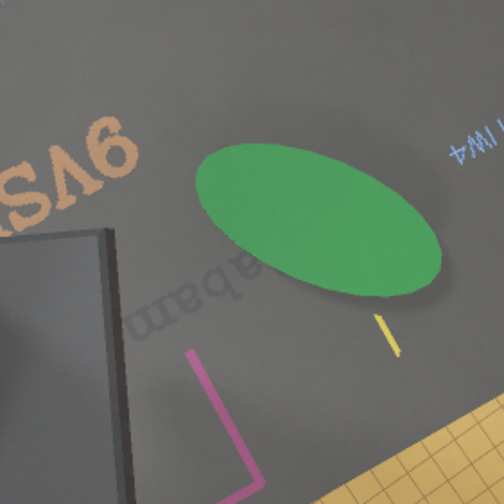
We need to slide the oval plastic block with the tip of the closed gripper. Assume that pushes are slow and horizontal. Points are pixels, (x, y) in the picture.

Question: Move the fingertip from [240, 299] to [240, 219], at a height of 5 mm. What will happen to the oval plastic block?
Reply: It slides, and turns clockwise by about 25° (seen from above).

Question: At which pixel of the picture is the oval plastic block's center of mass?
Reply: [314, 220]

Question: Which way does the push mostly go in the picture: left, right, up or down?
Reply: up
